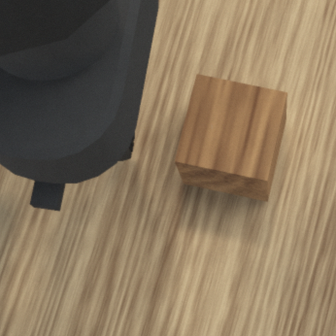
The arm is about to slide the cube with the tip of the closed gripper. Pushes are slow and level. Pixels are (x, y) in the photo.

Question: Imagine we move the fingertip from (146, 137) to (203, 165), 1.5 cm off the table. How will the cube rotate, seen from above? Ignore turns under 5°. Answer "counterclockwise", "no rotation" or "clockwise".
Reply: counterclockwise
